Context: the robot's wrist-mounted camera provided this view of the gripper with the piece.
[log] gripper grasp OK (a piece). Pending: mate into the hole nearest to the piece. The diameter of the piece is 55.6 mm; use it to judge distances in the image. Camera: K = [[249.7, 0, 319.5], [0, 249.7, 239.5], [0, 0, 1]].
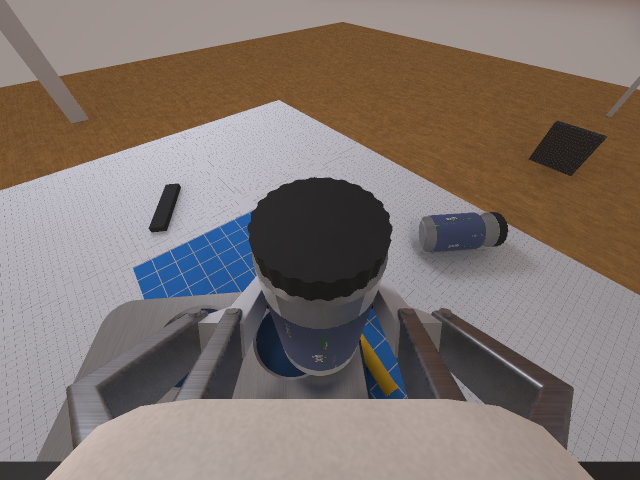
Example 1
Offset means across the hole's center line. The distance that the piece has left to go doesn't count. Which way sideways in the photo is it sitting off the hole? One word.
right

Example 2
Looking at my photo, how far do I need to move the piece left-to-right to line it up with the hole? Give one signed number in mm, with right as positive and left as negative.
-19.6 mm

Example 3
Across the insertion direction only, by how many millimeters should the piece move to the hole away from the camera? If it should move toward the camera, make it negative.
+4.5 mm
